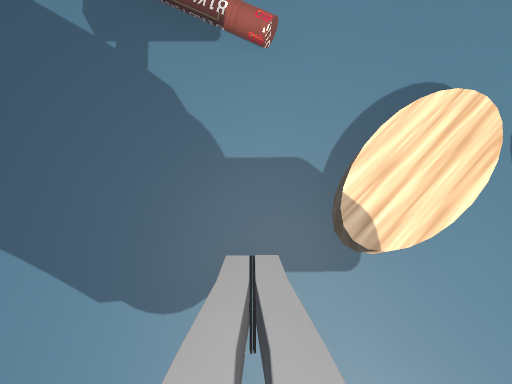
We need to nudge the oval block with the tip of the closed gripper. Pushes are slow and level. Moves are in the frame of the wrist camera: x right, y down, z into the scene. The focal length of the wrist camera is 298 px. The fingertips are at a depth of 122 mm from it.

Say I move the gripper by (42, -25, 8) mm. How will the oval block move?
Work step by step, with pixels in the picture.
The push goes from (252, 274) to (349, 211).
In the picture, it goes mostly right.
The center of mass is at (416, 168).
The push's line passes through the center of mass.
Pushing right, through the center of mass, slides it with almost no turn.
Answer: It slides along with almost no turn.
